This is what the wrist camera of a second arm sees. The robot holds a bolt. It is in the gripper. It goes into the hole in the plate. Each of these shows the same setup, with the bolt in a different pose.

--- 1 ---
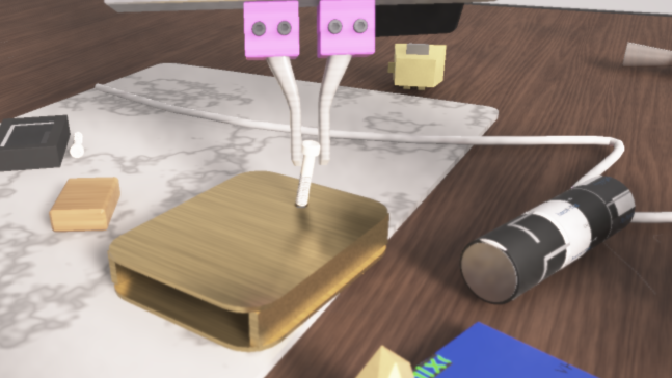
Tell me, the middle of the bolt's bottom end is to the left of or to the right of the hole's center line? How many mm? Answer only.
0.0 mm
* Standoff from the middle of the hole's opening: 0.7 mm

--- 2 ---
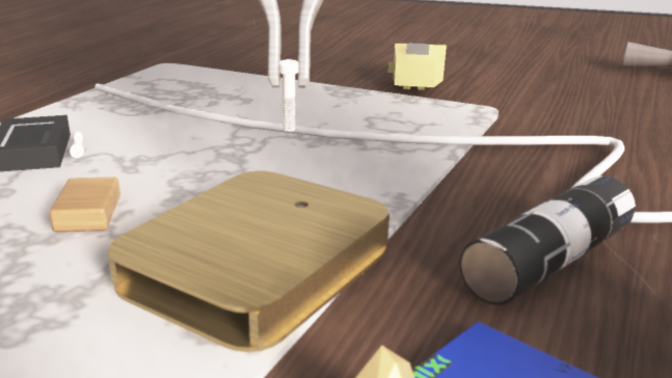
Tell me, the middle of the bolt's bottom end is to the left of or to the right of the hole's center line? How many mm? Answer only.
Left, 4.0 mm
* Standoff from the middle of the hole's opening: 27.5 mm

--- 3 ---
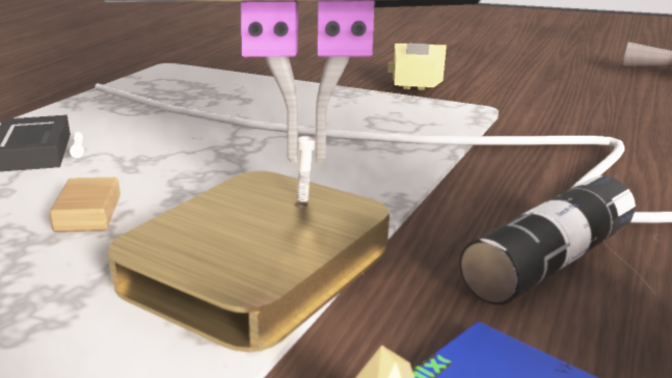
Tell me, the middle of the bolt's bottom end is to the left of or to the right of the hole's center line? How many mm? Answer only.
Right, 0.4 mm
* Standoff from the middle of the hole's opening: 0.3 mm
